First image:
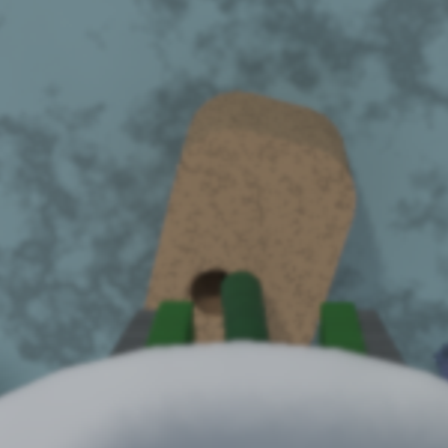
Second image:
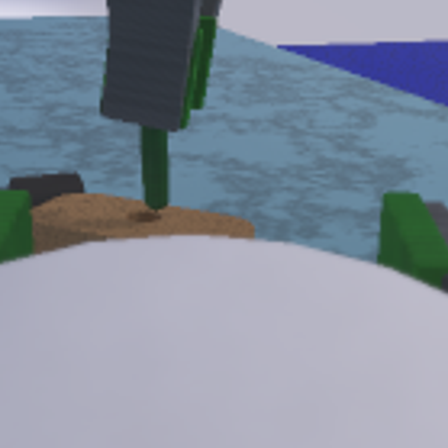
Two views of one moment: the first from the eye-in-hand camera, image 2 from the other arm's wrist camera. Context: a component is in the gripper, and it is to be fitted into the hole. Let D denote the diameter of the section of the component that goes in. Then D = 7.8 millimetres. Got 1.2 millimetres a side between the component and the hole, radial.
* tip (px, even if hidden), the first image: (240, 281)
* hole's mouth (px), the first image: (215, 295)
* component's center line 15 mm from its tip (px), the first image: (244, 322)
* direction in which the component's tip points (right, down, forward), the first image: [-0.08, -0.54, 0.84]
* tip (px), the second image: (157, 209)
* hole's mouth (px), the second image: (143, 215)
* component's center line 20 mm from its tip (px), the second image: (154, 144)
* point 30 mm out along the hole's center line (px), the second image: (144, 117)
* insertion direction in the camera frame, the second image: [-0.03, 0.94, 0.33]
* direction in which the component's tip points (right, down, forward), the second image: [0.02, 0.92, 0.40]
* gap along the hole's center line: 0.4 cm
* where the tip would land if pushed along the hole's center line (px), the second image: (156, 222)
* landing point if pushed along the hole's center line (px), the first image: (241, 271)
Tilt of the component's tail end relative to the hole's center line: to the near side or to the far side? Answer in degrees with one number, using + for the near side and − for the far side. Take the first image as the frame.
-2
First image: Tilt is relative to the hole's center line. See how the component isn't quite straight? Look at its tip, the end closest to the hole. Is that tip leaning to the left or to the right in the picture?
Left
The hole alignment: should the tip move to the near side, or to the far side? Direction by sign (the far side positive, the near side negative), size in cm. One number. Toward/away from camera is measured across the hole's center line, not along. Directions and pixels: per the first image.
0.6
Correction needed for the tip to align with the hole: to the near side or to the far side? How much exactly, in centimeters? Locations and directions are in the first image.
far side, 0.6 cm
